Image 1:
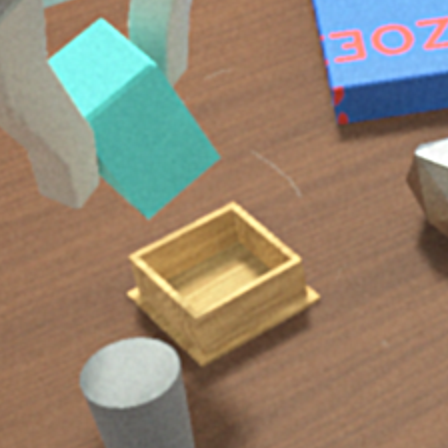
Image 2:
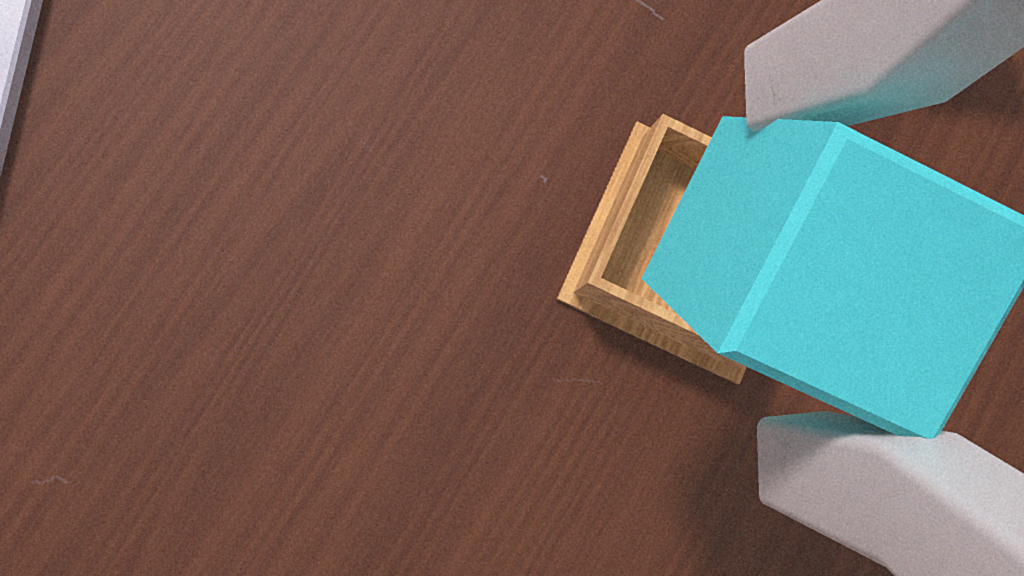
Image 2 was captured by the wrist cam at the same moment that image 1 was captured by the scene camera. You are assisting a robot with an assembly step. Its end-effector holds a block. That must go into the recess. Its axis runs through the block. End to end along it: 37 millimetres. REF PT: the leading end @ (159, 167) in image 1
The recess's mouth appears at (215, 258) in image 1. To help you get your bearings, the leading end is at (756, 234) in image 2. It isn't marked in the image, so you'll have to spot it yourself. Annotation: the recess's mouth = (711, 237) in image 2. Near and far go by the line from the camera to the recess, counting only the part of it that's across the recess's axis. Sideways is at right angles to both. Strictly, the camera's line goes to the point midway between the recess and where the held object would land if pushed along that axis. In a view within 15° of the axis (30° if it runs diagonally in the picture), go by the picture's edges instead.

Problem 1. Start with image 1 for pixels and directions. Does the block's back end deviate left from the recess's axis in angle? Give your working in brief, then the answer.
Leading end at (159, 167)
30 mm back along its center line: (102, 90)
If it were straight, that would be at (133, 62)
The difference has a component of 36.7 px left
At about 4.73 px/mm, that's 36.7 / 4.73 = 7.8 mm
Its back end leans asin(7.8 / 30) = 15° that way, so its leading end points right
Answer: yes
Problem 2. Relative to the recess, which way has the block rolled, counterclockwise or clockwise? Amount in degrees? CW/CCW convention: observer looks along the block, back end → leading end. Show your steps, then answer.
Across its leading end, its midline runs from (126, 195) to (192, 139)
Matched to the recess, that would run from (126, 194) to (192, 140)
So it's rolled about 1° counterclockwise
Answer: 1 degree counterclockwise
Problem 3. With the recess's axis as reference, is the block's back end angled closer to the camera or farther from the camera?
closer
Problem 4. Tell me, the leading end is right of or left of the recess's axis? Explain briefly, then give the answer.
Leading end at (159, 167), recess at (215, 258)
Gap along the axis ≈ 31.8 mm
Pushed straight in, it lands at (184, 267)
Its miss has a component of 32.0 px left
Scale that way ≈ 4.2 px/mm
Offset = 32.0 / 4.2 = 7.6 mm
Answer: left
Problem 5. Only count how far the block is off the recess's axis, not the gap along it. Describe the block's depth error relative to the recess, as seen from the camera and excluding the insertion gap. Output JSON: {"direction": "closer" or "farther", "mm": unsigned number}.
{"direction": "closer", "mm": 0.8}
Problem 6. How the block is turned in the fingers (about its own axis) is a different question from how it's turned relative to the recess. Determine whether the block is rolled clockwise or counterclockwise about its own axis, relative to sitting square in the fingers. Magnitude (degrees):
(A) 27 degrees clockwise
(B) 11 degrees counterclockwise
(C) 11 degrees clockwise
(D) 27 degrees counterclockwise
A
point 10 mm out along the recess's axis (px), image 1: (208, 227)
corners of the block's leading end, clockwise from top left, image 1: (103, 173), (168, 119), (216, 160), (151, 217)
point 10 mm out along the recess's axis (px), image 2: (733, 225)
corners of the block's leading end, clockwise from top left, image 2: (723, 127), (863, 196), (788, 337), (650, 273)
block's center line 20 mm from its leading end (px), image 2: (816, 261)
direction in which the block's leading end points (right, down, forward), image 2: [-0.05, -0.19, 0.98]
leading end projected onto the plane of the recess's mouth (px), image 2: (681, 272)
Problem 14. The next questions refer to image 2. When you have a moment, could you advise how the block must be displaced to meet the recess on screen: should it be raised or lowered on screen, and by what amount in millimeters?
Raised, 2.6 mm
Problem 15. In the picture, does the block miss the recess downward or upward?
It misses downward in the picture.
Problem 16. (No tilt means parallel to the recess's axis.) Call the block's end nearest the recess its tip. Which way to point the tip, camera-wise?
Toward the camera.
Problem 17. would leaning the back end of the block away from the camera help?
yes
